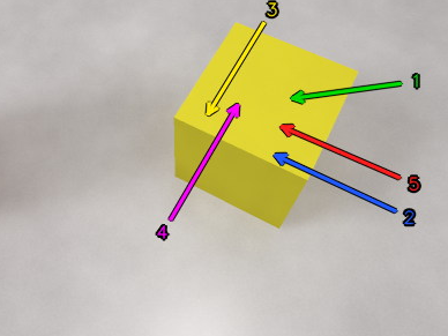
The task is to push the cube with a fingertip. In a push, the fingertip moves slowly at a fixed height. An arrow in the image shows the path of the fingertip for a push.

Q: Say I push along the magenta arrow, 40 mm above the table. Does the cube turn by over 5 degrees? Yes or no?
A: Yes
